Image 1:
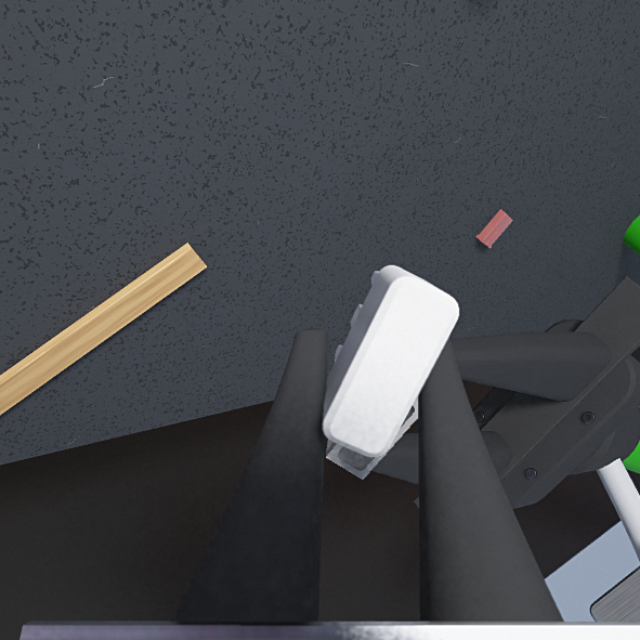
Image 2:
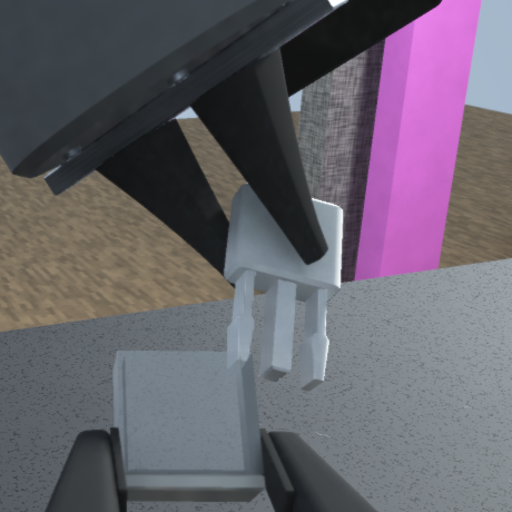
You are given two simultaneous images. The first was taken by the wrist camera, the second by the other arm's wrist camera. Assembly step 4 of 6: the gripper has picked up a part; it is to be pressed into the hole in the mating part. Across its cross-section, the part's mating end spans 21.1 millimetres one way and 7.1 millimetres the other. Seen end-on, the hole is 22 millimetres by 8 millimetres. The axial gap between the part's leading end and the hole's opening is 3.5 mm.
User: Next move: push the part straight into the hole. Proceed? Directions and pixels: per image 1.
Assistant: Not yet. Swing the part's back end 4.0 deg left and 10.0 deg farther from the camera, pivoting on its tip. Twist it 9.9 deg clockwise, as seen from its back end. Shift the part 1 mm right and 29 mm farther from the camera. Then push it straight in.
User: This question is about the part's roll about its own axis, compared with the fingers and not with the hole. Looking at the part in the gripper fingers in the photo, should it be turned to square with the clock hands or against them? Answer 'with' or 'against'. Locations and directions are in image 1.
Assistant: against
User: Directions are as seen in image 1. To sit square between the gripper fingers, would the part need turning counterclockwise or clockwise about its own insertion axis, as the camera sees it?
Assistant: Counterclockwise
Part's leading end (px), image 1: (369, 319)
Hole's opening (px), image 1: (375, 432)
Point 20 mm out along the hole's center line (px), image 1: (375, 482)
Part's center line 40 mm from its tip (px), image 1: (387, 364)
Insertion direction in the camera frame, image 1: [-0.02, -0.44, 0.90]
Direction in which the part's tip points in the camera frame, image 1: [-0.09, -0.28, 0.96]
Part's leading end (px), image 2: (274, 375)
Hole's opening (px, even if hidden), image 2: (180, 361)
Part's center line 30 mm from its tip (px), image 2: (283, 254)
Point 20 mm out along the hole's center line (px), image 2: (174, 267)
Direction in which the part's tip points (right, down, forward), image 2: [-0.18, 0.86, -0.48]
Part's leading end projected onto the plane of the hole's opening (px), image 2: (276, 391)
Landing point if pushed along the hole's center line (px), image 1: (370, 314)
